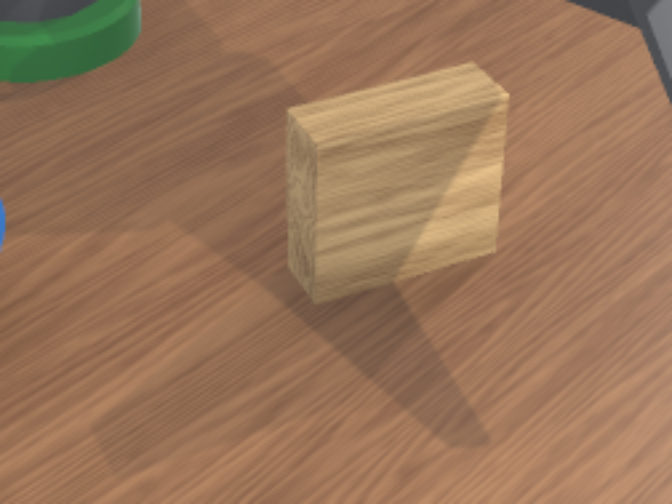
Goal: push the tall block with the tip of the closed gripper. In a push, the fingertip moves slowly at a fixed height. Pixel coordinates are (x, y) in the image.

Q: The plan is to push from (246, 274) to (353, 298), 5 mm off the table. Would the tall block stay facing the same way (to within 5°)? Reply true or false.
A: false
